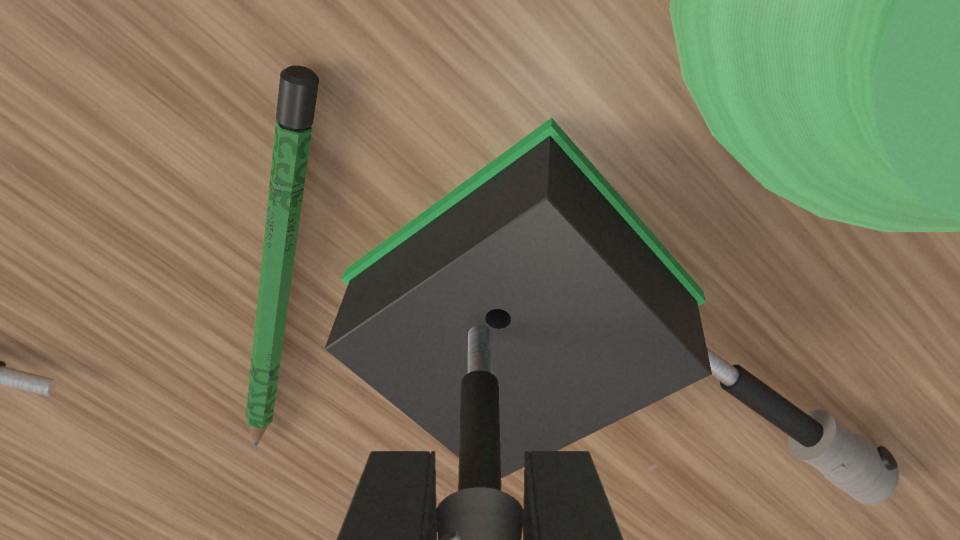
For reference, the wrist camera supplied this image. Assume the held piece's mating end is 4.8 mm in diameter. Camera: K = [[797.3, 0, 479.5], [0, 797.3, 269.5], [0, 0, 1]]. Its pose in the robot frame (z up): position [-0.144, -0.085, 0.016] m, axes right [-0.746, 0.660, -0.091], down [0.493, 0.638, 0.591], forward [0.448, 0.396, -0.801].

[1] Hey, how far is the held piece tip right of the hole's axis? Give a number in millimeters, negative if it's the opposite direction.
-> -3.4
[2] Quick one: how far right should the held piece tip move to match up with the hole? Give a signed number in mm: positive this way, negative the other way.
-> 3.4
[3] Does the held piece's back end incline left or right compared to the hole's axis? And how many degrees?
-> Right, 5°
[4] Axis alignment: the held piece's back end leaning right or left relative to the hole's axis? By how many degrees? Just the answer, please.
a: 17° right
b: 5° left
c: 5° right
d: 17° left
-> c
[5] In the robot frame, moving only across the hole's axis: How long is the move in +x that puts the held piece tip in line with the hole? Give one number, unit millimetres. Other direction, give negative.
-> -4.5
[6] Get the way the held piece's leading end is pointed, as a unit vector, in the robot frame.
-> [0.07, -0.06, -1.00]
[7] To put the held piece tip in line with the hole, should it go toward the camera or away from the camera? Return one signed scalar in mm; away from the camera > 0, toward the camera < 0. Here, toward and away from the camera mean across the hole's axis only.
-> -3.0
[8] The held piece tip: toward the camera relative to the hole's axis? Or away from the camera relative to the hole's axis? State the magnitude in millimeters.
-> Away, 3.0 mm
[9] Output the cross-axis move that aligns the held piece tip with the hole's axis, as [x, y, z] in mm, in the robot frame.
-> [-4.5, 0.4, 0.0]
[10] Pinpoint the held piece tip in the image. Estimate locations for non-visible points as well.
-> (479, 333)
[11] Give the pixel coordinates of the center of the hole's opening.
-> (498, 318)
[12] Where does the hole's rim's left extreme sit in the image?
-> (485, 317)
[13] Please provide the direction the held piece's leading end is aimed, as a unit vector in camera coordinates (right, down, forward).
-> [0.00, -0.59, 0.80]
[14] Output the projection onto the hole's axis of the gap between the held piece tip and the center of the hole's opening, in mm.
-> 1.8 mm
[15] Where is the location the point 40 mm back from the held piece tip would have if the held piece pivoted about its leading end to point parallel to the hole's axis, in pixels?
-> (457, 492)
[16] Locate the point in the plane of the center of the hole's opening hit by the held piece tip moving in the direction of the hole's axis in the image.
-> (480, 328)
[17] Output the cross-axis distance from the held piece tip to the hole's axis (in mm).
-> 4.5 mm
